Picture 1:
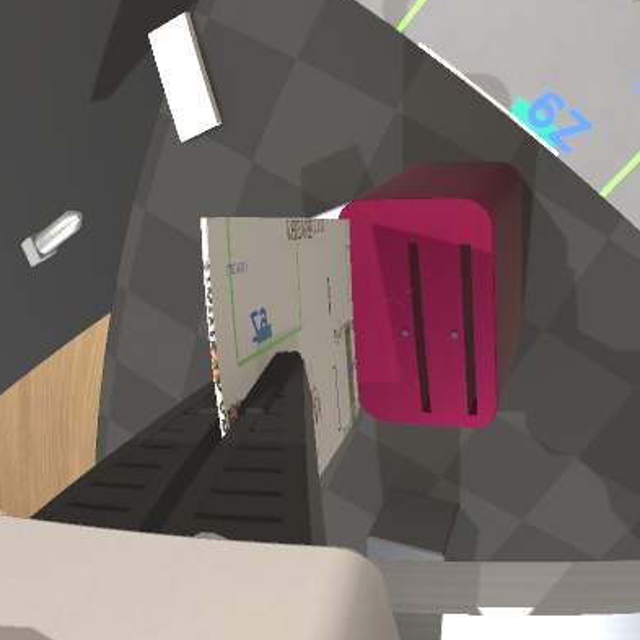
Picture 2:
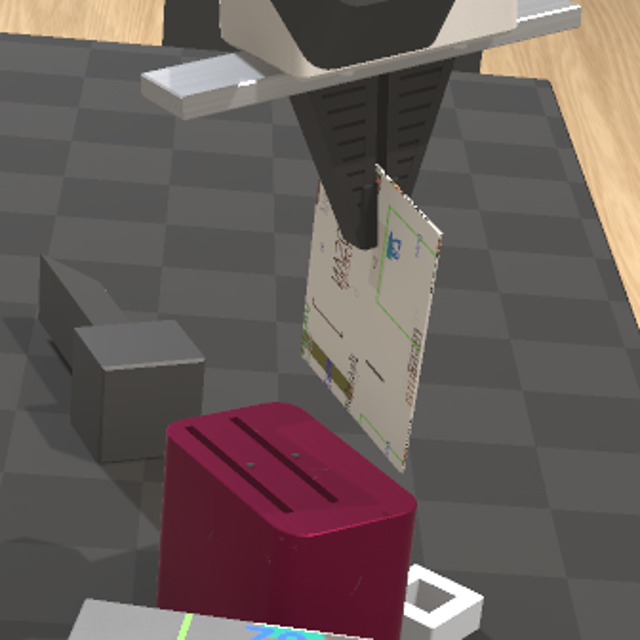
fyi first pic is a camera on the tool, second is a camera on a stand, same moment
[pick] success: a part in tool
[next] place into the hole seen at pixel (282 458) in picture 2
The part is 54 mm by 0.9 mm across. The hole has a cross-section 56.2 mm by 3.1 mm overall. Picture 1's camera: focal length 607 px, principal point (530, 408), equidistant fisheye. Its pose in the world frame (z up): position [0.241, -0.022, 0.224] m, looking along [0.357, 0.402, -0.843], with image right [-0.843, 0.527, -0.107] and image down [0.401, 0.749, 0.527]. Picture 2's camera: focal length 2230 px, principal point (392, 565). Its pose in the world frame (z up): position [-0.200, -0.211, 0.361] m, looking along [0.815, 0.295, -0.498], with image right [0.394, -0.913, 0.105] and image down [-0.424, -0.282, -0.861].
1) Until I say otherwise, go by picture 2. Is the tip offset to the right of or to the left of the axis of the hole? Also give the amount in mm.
right, 18 mm
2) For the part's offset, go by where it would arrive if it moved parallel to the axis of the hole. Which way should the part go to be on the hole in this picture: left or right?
left
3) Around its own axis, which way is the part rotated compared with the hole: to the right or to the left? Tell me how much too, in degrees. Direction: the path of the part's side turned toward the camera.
right, 1 degree
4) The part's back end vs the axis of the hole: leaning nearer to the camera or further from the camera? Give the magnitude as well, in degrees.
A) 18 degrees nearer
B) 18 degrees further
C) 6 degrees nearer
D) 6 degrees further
A
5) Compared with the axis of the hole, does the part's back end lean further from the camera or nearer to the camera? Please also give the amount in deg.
nearer, 18 degrees
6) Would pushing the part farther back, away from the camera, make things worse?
No
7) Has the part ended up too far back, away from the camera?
No
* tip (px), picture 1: (351, 319)
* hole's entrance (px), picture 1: (419, 333)
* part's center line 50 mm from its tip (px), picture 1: (296, 358)
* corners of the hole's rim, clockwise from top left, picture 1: (407, 243), (417, 243), (431, 412), (422, 412)
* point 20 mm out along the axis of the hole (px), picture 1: (400, 364)
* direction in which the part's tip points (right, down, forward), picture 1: [-0.07, -0.29, 0.95]
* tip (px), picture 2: (350, 412)
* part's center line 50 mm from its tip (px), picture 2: (368, 278)
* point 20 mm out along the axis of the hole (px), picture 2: (288, 396)
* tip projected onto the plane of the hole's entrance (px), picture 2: (344, 468)
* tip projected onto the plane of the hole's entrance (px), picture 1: (373, 294)
